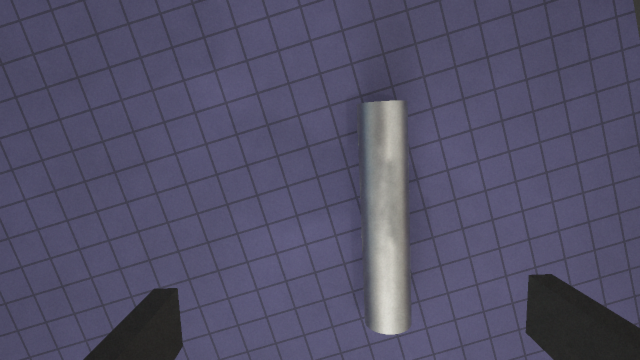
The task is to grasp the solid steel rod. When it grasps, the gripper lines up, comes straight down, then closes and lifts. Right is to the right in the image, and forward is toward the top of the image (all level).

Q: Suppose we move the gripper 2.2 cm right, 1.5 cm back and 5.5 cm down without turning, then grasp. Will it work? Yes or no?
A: Yes

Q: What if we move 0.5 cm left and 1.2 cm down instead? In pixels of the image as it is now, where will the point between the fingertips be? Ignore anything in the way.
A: [336, 290]
